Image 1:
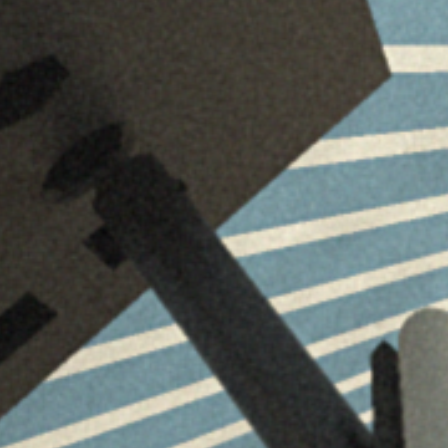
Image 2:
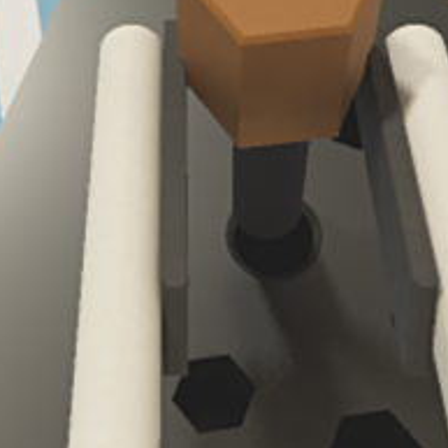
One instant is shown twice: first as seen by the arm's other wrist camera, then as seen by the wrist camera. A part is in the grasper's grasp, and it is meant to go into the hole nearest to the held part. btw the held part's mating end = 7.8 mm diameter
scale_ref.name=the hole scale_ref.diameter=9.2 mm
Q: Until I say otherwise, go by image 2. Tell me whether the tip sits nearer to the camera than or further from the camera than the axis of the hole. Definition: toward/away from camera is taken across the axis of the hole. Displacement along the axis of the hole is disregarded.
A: further

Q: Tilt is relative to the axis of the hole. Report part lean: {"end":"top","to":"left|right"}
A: {"end":"top","to":"left"}

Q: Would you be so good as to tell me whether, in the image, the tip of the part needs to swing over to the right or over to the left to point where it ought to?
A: It needs to swing 1.6° over to the left.
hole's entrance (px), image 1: (89,163)
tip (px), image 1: (120,177)
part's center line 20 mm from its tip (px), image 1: (239,334)
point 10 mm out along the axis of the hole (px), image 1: (142,241)
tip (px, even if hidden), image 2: (266,209)
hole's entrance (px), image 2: (274,235)
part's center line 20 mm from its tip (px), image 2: (271,140)
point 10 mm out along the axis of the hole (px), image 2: (279,204)
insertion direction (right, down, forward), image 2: [0.00, 0.44, 0.90]
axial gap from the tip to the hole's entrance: 2.6 mm
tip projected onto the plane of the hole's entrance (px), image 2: (265,216)
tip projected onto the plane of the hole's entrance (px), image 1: (107,158)
